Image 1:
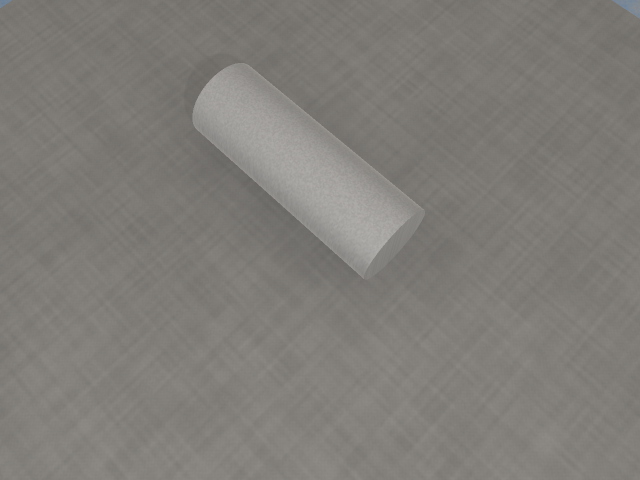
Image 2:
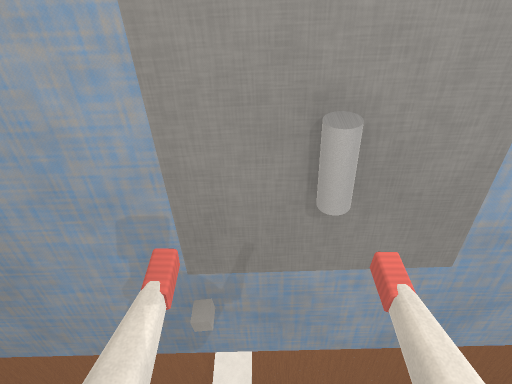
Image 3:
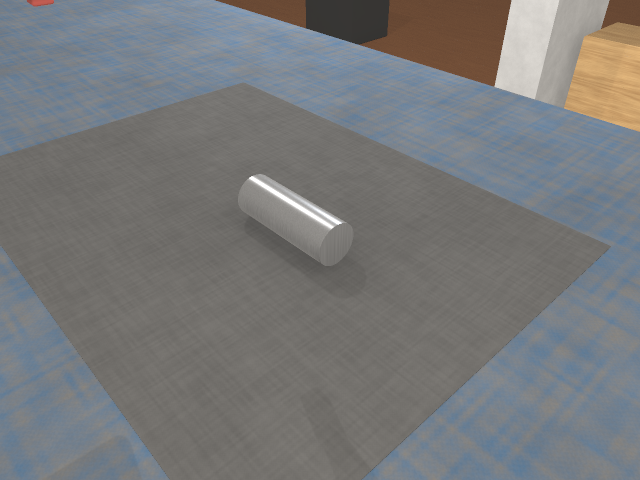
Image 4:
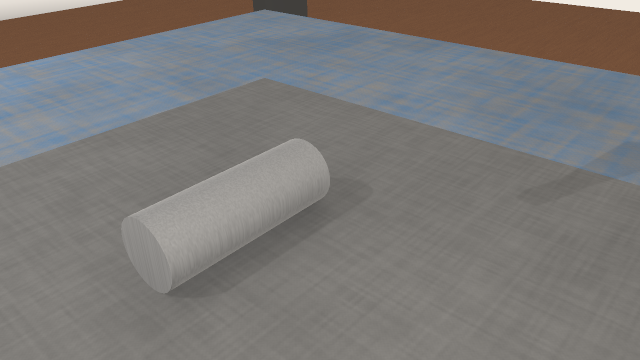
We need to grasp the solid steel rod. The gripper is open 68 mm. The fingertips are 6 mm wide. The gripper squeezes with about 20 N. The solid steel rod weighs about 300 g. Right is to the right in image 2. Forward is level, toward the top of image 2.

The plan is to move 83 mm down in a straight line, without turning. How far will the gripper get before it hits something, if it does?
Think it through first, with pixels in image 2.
Path of the gripper's tip: (275, 258) to (268, 140)
Height above the table: 136 mm to 52 mm
Nothing is in the way.
Answer: All the way
